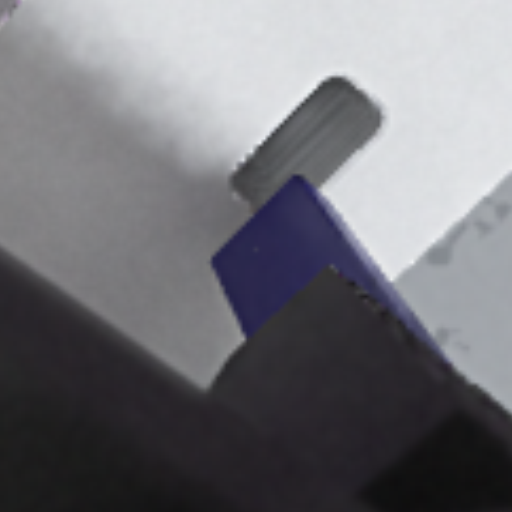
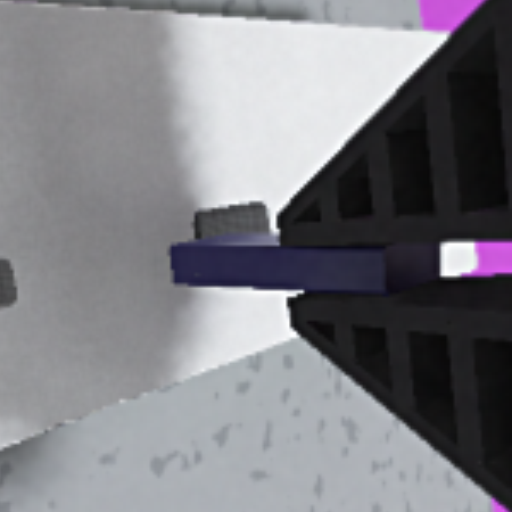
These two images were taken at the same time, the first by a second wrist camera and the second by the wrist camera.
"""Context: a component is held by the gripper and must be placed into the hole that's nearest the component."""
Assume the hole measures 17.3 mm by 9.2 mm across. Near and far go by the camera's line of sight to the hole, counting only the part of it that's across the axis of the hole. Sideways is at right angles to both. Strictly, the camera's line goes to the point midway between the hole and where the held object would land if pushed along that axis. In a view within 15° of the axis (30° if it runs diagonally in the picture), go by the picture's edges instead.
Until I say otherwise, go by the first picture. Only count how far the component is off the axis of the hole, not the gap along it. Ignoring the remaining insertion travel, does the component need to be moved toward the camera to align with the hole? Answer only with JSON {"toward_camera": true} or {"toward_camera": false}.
{"toward_camera": true}
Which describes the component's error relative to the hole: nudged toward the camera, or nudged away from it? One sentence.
It's nudged away from the camera.
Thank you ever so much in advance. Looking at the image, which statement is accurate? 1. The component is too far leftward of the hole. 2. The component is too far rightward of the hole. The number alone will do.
1
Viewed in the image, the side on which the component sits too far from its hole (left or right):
Left
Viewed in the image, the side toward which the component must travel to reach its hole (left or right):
Right
